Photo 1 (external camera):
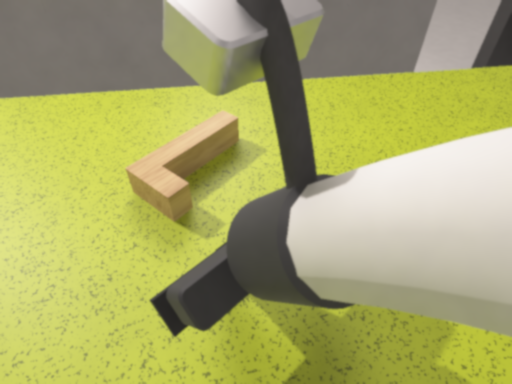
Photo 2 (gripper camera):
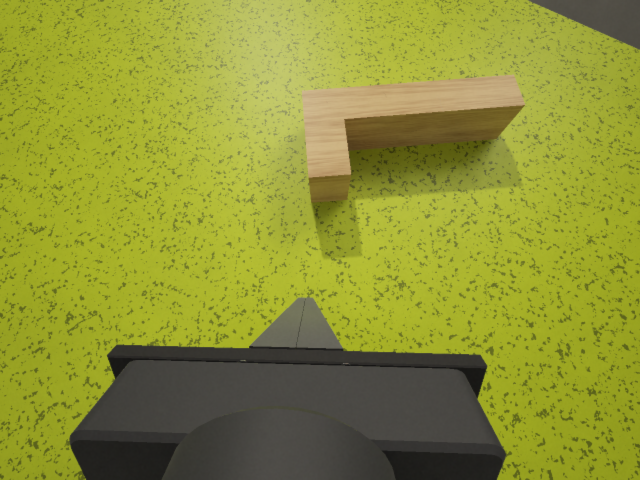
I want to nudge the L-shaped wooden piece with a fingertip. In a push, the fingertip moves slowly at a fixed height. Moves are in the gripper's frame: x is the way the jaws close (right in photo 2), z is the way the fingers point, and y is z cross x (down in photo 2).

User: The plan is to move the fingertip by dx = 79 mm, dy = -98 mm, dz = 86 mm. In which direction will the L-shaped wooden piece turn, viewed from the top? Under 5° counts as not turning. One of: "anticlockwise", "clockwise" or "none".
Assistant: anticlockwise

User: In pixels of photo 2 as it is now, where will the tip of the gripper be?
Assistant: (438, 96)

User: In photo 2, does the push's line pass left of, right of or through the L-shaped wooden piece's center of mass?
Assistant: Right of it
